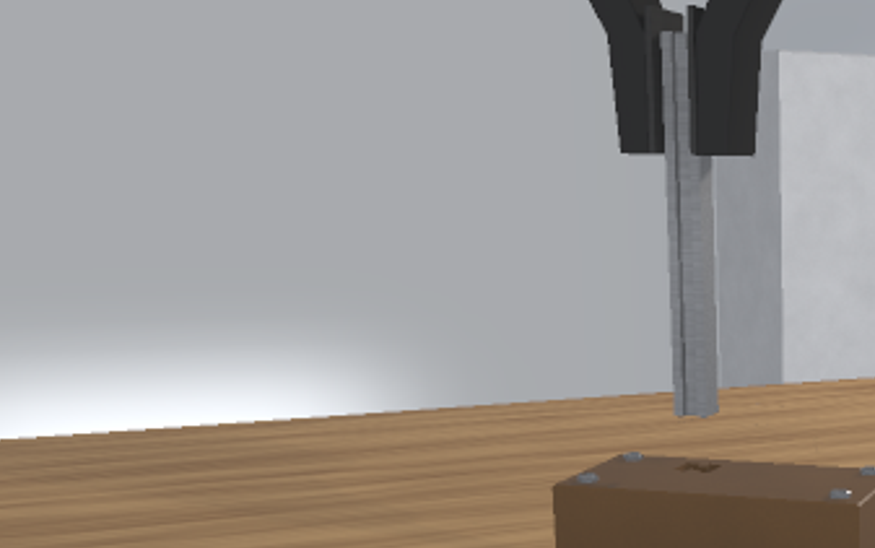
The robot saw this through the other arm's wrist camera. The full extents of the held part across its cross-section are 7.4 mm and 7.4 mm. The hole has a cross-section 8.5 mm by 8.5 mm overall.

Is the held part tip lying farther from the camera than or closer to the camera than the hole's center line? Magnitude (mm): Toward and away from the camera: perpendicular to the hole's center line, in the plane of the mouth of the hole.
Hard to tell from this view: probably between 6.0 mm closer and 6.0 mm farther. A closer look or another angle would help.
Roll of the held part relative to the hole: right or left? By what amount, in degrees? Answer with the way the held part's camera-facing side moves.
Unclear from this view: somewhere between 21° left and 14° right. I'd look again from closer, or from another side.
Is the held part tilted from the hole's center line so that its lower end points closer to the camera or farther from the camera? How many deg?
0°
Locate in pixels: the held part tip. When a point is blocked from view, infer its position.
(696, 414)
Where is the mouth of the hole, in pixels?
(698, 467)
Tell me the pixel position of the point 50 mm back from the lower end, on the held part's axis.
(689, 177)
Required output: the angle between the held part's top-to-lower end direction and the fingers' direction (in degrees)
1°
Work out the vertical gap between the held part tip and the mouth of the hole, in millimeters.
11.8 mm
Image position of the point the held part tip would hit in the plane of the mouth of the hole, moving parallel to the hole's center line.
(698, 467)
